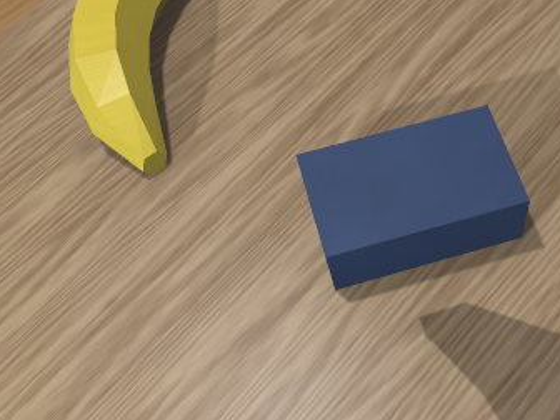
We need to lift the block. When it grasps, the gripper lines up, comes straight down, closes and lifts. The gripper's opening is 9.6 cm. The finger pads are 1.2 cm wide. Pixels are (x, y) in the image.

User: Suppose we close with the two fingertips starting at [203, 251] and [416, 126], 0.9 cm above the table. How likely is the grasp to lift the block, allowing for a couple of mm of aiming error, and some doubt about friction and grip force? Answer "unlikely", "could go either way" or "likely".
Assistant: unlikely
